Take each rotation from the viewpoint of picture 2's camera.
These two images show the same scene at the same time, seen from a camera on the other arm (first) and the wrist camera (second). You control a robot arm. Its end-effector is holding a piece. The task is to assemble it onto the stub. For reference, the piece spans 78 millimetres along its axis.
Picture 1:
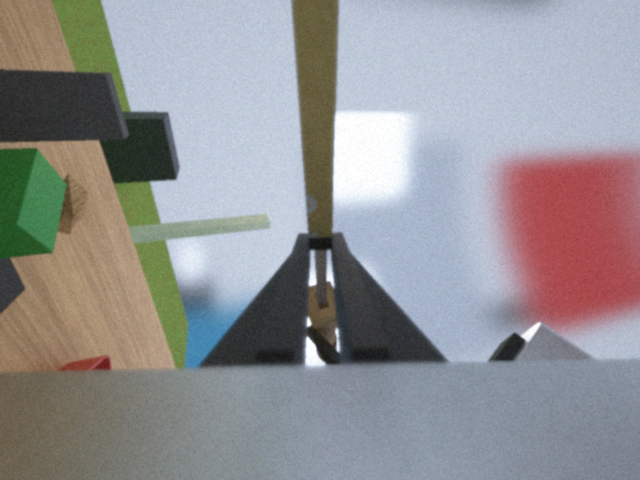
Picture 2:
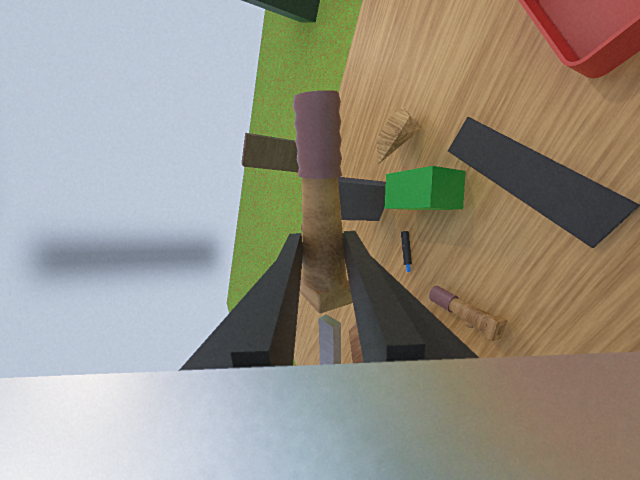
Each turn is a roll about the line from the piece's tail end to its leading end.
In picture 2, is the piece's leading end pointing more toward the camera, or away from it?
Away

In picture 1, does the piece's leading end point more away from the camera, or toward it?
Toward

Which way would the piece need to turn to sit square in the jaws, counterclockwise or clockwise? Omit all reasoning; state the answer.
Clockwise
